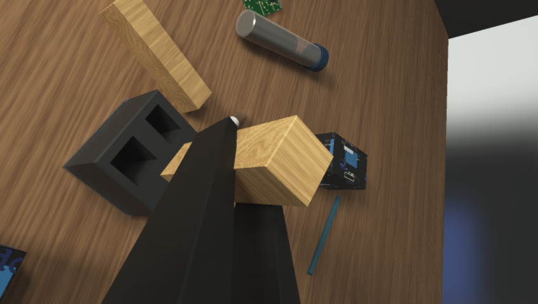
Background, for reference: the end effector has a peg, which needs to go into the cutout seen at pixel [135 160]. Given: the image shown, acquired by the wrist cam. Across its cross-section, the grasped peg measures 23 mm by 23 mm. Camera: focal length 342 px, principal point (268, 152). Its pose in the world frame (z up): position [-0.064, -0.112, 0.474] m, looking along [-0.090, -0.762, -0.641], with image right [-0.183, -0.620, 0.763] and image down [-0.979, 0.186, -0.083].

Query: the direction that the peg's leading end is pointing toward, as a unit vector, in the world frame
[-0.04, -0.23, -0.97]
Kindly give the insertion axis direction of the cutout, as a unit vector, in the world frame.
[0.00, 0.00, -1.00]
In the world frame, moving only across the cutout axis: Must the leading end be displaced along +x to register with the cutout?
Yes
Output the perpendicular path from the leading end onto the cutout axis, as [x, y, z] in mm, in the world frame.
[10.7, 6.9, 0.0]
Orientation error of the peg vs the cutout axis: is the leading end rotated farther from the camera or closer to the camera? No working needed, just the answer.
Farther
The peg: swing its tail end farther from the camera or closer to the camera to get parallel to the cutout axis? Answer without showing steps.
Farther
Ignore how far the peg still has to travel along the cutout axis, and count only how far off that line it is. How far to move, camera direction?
8.2 mm toward the camera.
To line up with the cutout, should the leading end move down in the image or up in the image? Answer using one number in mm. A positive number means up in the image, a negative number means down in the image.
+9.7
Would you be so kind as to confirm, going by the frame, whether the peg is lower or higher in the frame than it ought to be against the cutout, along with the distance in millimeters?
Lower, 9.7 mm
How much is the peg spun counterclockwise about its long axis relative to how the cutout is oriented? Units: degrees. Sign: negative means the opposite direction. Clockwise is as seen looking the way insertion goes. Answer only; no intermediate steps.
+1
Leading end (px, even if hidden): (187, 171)
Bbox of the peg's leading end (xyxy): [161, 145, 211, 198]
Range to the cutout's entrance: 23.7 cm
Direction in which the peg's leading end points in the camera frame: [-0.59, 0.08, 0.80]
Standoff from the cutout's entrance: 42.5 mm
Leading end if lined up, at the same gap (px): (173, 155)
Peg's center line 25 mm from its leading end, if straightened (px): (215, 169)
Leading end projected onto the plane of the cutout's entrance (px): (148, 174)
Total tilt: 13 degrees
